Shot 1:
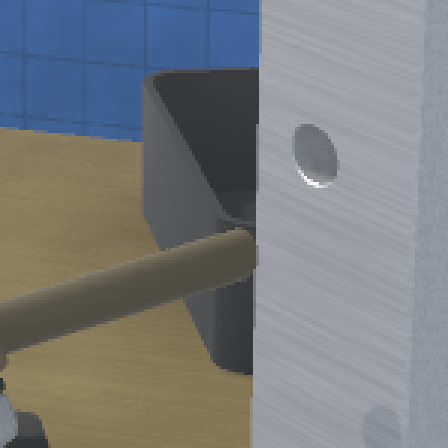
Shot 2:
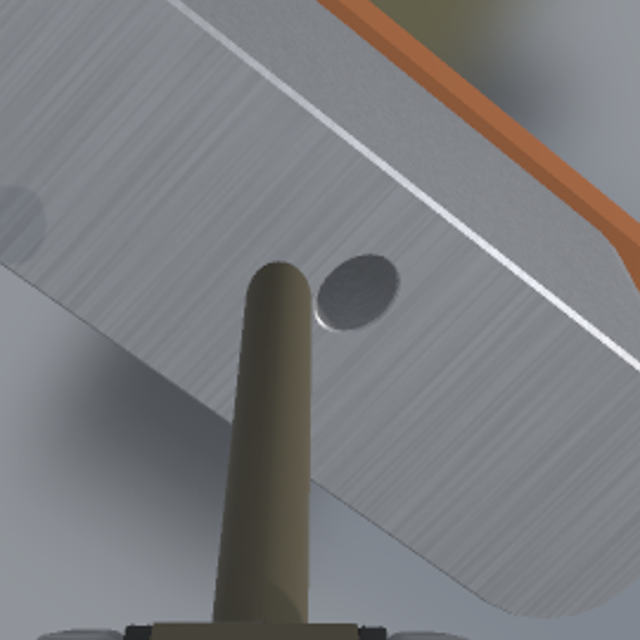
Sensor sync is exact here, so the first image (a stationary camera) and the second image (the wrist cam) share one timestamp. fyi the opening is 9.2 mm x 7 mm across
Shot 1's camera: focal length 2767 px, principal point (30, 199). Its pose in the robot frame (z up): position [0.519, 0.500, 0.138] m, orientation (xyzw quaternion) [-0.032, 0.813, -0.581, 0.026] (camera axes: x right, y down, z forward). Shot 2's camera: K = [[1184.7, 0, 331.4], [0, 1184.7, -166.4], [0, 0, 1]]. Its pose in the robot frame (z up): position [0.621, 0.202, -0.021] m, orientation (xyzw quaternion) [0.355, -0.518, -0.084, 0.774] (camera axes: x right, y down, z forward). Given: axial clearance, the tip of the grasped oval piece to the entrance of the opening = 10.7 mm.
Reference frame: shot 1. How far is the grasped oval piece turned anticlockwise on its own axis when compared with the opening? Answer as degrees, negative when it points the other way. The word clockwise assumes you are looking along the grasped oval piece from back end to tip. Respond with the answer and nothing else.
41
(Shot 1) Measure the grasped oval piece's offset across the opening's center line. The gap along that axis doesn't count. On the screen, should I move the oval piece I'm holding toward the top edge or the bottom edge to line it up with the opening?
top
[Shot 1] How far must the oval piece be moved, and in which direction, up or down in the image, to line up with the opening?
10 mm up
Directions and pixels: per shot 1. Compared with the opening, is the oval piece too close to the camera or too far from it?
Too far
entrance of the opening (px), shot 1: (313, 155)
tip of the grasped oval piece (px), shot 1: (239, 254)
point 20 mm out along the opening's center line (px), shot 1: (175, 183)
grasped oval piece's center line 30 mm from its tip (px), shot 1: (29, 319)
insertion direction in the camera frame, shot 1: [0.86, -0.17, 0.48]
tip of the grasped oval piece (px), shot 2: (278, 302)
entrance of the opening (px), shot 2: (357, 294)
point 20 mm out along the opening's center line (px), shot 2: (380, 443)
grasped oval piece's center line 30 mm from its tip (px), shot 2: (262, 588)
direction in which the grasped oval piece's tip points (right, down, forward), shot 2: [-0.01, -0.21, 0.98]
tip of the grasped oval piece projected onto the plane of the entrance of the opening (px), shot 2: (275, 234)
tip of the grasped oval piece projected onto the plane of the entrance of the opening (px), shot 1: (311, 238)
